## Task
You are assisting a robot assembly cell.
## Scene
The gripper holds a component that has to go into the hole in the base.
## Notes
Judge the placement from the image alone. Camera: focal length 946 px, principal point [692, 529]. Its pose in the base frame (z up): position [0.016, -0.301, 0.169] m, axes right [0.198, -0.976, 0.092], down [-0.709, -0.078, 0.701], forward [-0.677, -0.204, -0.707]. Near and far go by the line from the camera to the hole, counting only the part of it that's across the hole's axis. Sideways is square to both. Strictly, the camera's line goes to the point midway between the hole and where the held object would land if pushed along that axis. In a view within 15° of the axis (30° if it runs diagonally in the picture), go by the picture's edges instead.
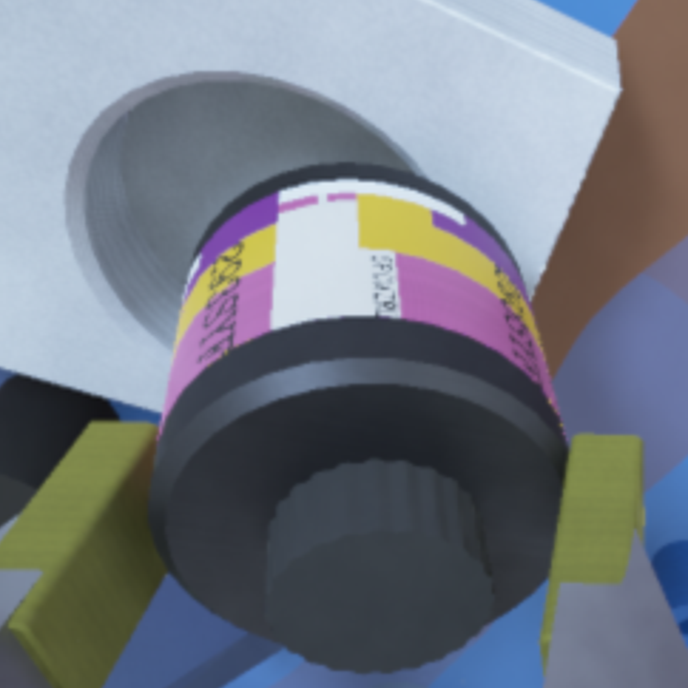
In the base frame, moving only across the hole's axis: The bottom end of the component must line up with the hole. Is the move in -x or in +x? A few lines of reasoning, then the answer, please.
Move right ≈ -15.0 mm, along [-0.33, -0.95, 0.00]
Move away from the camera ≈ 1.3 mm, along [-0.95, 0.33, 0.00]
x: -15.0 × -0.33 + 1.3 × -0.95 = 3.7 mm
Final answer: +x
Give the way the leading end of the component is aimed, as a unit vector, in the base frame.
[0.00, 0.17, -0.98]
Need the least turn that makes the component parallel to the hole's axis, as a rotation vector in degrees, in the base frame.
[-10, 0, 0]
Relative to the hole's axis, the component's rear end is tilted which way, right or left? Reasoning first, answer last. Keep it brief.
Leading end at [367, 311]
50 mm back along its center line: [379, 521]
If it were straight, that would be at [308, 520]
The difference has a component of 66.2 px right
At about 8.15 px/mm, that's 66.2 / 8.15 = 8.1 mm
Its rear end leans asin(8.1 / 50) = 9° that way, so its leading end points left
Final answer: right
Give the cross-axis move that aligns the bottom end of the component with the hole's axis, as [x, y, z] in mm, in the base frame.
[3.6, 14.7, 0.0]
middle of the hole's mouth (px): [276, 266]
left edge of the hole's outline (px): [80, 187]
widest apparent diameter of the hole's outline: 396 px
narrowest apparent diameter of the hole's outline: 294 px
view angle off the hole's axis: 33 deg
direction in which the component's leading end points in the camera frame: [-0.26, -0.70, 0.66]
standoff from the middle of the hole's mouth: 4.3 mm
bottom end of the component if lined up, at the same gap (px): [270, 280]
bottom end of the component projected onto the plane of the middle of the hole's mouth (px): [371, 297]
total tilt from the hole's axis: 10 deg
